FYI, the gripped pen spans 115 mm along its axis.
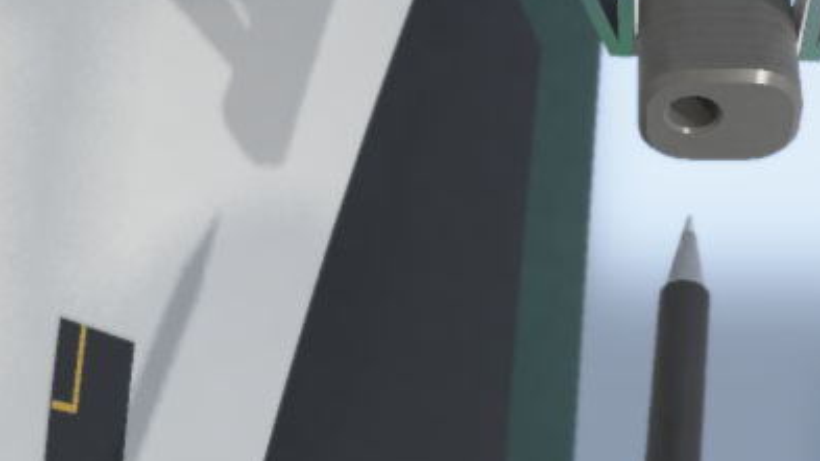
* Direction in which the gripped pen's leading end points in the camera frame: [0.09, -0.83, 0.55]
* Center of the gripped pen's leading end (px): [690, 216]
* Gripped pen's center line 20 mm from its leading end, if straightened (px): [692, 329]
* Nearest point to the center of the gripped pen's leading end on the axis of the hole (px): [695, 212]
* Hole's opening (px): [693, 115]
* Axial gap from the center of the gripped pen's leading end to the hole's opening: 0.0196 m
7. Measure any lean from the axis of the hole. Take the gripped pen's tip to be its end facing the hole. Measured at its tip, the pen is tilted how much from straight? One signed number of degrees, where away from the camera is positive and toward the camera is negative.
+8°
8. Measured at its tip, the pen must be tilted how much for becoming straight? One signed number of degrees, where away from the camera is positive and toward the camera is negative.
-8°
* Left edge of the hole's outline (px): [667, 115]
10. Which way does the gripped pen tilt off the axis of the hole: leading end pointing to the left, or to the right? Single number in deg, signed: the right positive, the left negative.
4
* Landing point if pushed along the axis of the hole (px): [687, 119]
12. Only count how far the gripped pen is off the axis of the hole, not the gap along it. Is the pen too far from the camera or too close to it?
Too far from the camera, by 1.1 mm.
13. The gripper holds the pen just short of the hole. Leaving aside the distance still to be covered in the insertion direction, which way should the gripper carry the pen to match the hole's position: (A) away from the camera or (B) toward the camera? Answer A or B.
B
